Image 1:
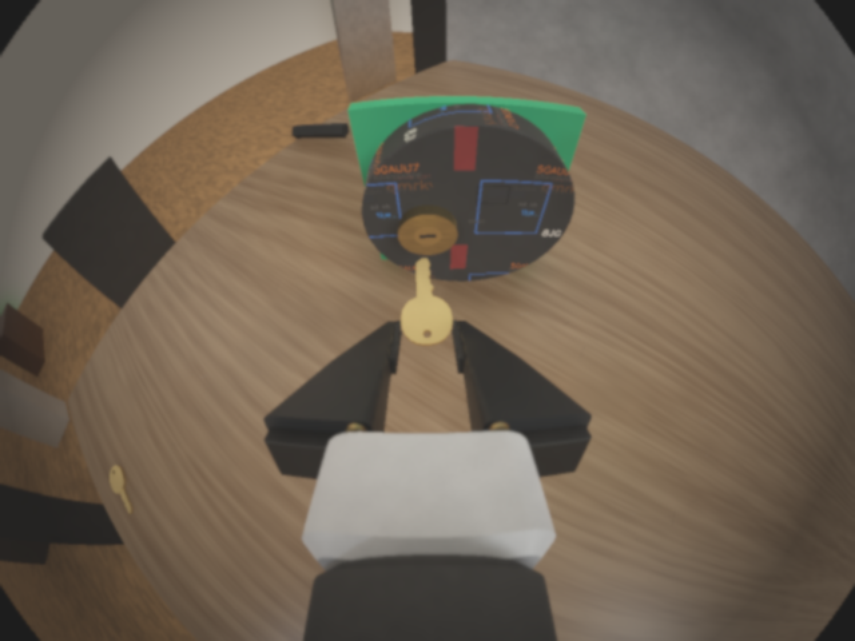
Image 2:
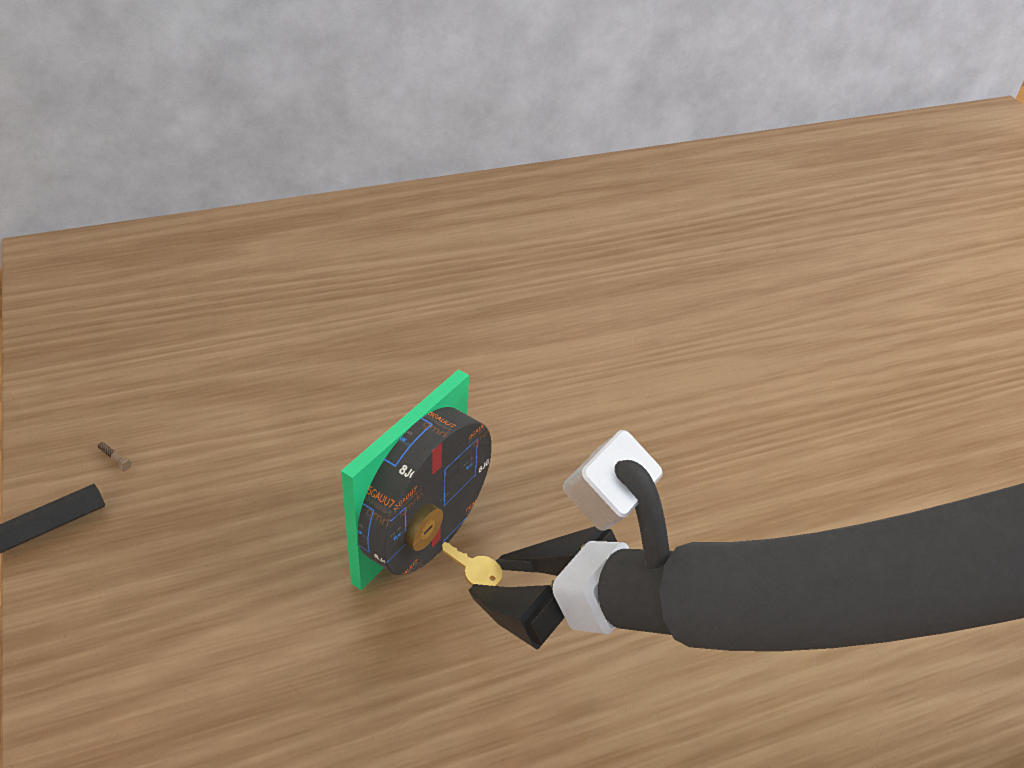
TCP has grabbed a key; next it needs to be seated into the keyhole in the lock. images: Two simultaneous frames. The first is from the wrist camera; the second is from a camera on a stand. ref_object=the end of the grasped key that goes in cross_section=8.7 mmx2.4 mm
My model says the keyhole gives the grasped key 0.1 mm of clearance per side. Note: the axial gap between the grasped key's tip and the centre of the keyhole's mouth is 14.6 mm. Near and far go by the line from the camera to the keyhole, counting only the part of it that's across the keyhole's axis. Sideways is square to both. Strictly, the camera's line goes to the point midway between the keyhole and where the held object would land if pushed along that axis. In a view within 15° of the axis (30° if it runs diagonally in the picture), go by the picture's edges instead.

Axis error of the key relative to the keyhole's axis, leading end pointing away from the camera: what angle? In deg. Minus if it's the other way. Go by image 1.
-8.4

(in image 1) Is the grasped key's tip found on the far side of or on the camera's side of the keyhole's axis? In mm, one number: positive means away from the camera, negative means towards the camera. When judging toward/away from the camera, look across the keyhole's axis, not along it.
1.9

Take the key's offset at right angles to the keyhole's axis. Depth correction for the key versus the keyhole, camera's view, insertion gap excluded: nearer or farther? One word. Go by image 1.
nearer

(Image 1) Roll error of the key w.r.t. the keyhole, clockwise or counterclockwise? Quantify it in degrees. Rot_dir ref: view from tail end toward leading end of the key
Hard to tell from this view: somewhere between 16.0° clockwise and 13.0° counterclockwise. A closer look or another angle would help.

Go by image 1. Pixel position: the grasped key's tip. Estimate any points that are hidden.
(424, 259)

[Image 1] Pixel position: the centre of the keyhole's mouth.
(427, 236)

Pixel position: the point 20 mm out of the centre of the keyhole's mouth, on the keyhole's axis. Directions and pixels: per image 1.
(428, 265)

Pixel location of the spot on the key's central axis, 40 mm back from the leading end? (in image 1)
(427, 333)

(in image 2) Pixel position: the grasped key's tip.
(443, 544)

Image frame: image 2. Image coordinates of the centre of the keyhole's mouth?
(428, 529)

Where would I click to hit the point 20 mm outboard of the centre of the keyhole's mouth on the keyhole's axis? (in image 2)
(451, 544)

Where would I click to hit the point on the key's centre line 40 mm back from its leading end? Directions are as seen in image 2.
(491, 579)

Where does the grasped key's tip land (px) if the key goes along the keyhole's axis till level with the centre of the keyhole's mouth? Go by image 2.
(426, 533)

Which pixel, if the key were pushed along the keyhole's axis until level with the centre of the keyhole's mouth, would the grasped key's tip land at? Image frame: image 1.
(424, 238)

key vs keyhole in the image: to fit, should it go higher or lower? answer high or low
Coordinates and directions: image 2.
high

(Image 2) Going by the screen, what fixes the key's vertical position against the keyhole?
Bring it higher
